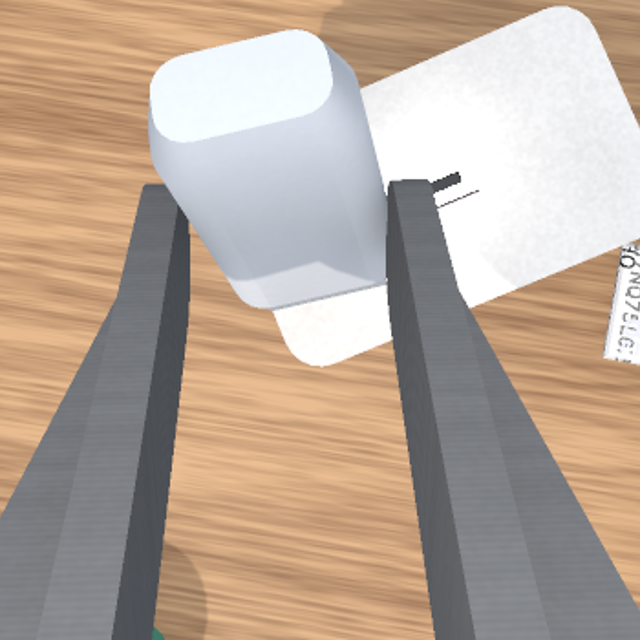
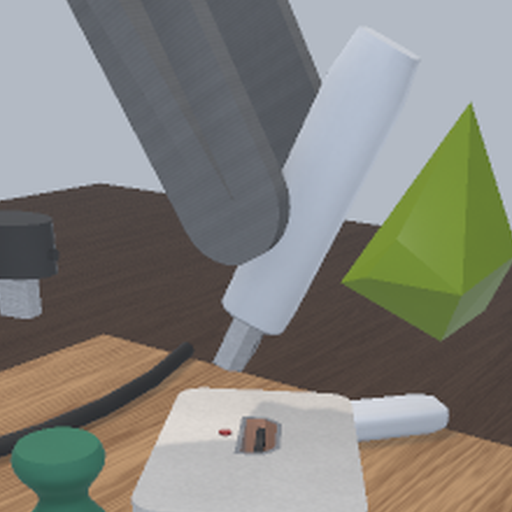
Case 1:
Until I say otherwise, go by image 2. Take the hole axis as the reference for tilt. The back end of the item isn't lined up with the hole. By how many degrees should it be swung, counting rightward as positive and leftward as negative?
-24°
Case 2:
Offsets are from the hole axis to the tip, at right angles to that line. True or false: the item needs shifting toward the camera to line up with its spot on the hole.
True
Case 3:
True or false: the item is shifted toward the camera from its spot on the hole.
False
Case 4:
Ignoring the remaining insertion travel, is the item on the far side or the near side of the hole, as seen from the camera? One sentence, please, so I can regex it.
It is on the far side.
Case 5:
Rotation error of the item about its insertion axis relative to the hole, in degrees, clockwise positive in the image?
+9
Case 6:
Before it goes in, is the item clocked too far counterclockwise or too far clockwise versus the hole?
clockwise
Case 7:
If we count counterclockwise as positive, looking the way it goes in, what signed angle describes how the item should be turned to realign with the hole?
9°
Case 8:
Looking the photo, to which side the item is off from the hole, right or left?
Left
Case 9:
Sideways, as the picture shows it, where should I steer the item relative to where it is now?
Further right
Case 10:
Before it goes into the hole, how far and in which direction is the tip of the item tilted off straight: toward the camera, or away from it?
10° away from the camera
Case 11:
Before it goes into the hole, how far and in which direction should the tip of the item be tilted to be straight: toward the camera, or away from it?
10° toward the camera
